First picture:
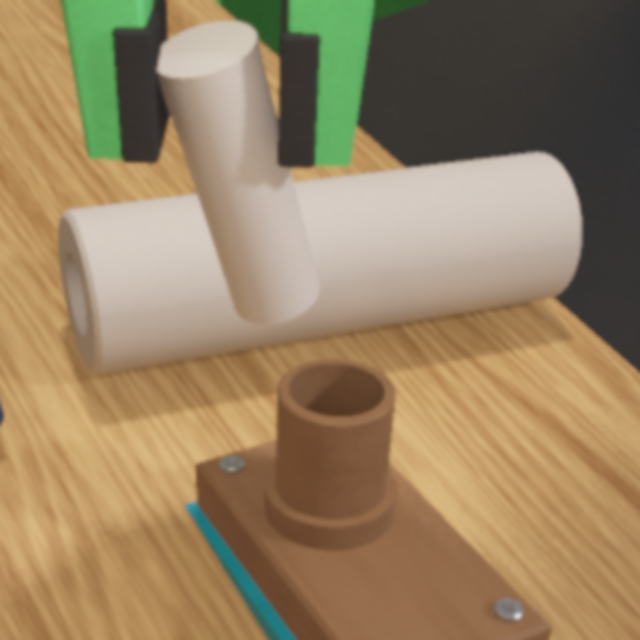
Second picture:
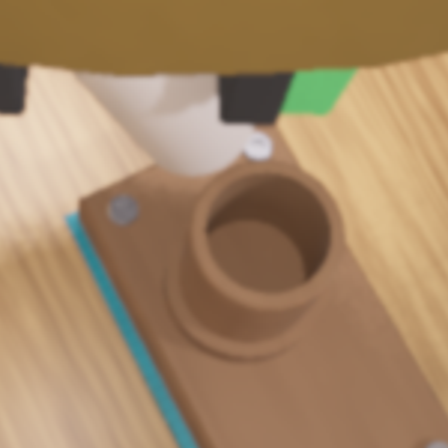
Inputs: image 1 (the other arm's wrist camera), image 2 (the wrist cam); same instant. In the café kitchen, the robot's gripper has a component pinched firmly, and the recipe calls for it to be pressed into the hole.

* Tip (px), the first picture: [276, 294]
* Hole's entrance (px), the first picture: [336, 389]
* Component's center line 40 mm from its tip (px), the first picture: [214, 83]
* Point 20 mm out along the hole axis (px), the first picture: [343, 286]
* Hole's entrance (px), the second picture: [269, 231]
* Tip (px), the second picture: [194, 114]
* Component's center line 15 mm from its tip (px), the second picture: [171, 78]
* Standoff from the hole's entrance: 12 mm
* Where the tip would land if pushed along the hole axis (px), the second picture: [186, 152]
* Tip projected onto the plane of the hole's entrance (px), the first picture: [275, 354]
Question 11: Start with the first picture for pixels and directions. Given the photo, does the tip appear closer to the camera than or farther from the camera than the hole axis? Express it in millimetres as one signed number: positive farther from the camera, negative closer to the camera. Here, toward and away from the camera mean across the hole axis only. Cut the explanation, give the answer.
11
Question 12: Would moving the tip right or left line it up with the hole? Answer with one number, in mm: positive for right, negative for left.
11
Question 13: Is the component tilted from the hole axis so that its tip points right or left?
Right
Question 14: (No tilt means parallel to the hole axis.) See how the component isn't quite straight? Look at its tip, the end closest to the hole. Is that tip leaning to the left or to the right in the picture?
Right
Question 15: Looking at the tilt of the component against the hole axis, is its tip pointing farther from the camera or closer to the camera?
Farther
